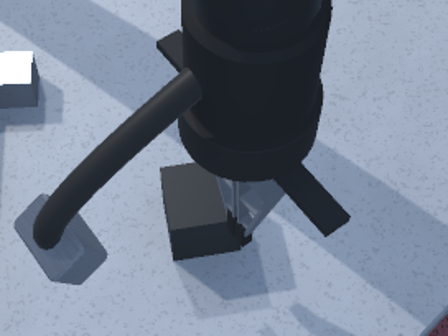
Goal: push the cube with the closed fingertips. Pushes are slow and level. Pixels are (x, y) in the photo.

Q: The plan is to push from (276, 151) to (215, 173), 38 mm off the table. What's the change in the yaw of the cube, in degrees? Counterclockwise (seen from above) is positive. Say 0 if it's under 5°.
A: 16
